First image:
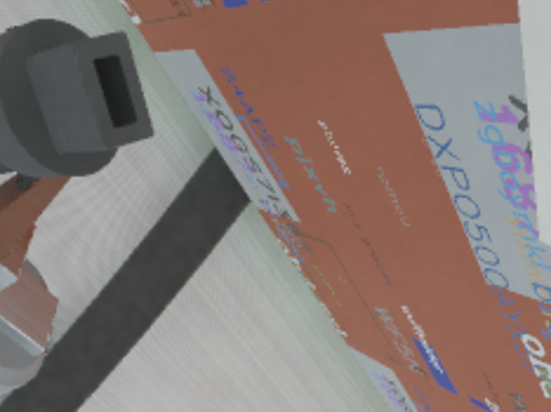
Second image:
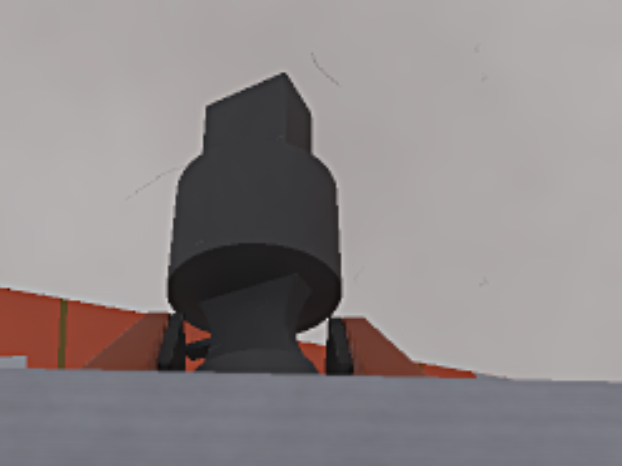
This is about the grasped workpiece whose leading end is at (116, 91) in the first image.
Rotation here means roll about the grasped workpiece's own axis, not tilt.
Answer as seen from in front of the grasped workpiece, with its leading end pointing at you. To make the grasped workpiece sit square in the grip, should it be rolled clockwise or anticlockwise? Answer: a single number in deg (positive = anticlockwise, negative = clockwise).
30
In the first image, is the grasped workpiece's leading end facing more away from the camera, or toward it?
toward
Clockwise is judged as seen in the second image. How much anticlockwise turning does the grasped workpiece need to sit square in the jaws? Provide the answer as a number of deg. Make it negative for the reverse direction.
-30
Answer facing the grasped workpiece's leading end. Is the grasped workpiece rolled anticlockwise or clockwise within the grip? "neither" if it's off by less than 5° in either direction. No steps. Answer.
clockwise
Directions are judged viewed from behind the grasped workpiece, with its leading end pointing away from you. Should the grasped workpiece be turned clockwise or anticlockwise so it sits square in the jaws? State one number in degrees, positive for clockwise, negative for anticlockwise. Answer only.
30
